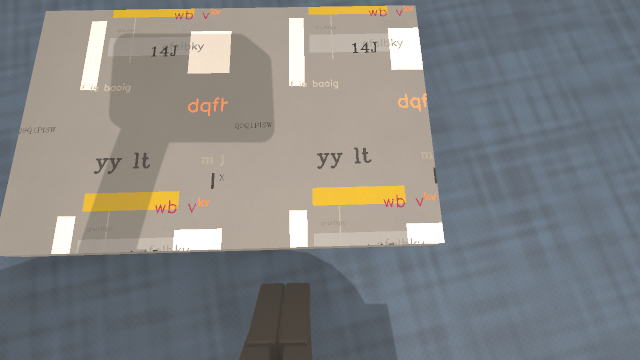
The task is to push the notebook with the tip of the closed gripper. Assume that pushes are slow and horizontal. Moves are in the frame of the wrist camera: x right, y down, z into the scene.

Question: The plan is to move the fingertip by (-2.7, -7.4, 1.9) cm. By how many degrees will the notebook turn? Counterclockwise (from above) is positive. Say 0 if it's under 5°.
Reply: 0
